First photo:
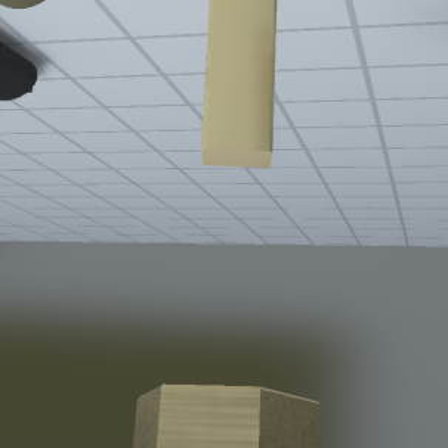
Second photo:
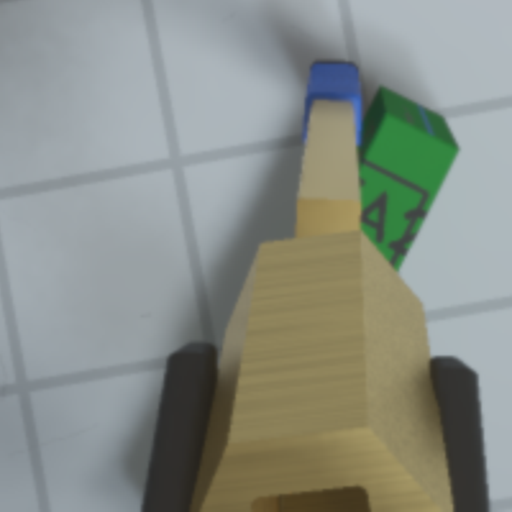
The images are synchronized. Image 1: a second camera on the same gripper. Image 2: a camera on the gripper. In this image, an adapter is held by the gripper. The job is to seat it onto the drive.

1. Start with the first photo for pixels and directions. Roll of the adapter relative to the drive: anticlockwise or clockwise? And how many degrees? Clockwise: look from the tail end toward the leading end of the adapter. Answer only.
11 deg anticlockwise
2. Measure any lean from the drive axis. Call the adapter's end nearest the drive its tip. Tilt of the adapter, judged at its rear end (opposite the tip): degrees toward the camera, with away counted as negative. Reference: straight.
9°
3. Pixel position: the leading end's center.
[227, 398]
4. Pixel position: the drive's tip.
[236, 158]
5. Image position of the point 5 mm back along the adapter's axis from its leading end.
[225, 441]
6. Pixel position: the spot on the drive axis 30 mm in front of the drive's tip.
[227, 388]
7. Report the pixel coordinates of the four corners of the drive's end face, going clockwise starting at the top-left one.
[201, 148], [273, 151], [269, 168], [203, 165]
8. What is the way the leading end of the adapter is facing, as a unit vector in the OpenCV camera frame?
[0.06, -0.88, 0.47]
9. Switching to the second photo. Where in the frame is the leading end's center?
[324, 315]
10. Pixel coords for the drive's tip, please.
[327, 230]
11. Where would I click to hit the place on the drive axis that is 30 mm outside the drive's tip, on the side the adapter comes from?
[324, 312]
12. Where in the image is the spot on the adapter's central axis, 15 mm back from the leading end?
[321, 397]
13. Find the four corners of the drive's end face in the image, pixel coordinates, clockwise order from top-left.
[297, 197], [360, 200], [358, 264], [294, 261]
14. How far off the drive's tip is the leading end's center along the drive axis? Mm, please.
31 mm
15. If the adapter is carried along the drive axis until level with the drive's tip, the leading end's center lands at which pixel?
[327, 230]
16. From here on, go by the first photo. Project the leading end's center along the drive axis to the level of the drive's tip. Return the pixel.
[236, 158]
